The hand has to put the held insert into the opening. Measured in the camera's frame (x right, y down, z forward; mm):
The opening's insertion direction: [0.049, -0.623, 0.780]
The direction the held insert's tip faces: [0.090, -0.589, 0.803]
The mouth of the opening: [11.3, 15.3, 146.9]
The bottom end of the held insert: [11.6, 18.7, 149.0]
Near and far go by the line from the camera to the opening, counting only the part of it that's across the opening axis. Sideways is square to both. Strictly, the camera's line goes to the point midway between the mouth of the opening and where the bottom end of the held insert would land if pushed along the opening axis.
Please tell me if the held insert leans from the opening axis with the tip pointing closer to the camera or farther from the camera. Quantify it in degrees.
farther, 2°
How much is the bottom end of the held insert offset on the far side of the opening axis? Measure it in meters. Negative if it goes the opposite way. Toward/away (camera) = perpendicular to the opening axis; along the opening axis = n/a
0.004
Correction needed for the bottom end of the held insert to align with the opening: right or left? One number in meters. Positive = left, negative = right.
0.000
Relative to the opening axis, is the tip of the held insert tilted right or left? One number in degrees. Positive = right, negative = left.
2
